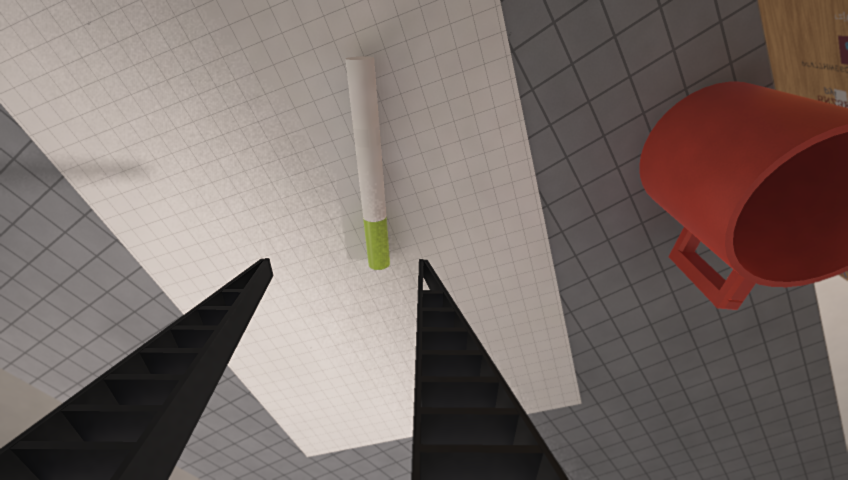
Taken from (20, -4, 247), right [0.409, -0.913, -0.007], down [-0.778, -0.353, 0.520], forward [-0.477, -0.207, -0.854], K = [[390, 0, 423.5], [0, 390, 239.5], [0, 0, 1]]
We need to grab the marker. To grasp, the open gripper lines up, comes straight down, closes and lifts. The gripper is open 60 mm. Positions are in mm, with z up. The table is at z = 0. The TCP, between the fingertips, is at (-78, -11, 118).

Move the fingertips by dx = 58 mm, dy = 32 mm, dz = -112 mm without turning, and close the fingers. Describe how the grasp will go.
It's held firmly, and lifts cleanly.

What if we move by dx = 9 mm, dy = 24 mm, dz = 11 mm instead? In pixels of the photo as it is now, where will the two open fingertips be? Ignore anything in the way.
(201, 242) and (367, 243)

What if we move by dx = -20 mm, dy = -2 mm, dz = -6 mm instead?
(270, 293) and (404, 294)
